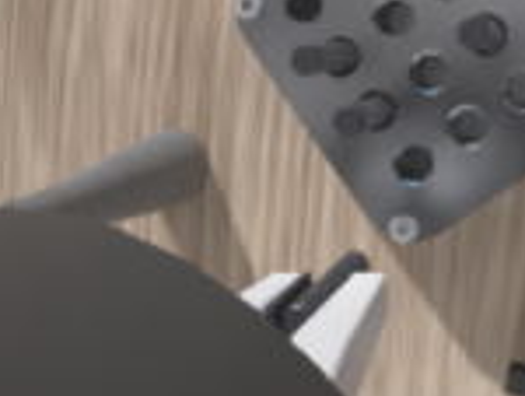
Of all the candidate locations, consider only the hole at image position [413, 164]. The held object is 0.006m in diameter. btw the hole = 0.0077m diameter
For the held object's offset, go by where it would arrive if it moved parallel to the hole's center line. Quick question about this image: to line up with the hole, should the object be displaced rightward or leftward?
It should be displaced rightward.

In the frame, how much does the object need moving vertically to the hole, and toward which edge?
16.7 mm, toward the top edge

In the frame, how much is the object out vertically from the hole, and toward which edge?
16.7 mm, toward the bottom edge

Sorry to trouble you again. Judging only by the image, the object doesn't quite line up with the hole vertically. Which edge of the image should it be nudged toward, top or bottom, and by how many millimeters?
Top, 16.7 mm
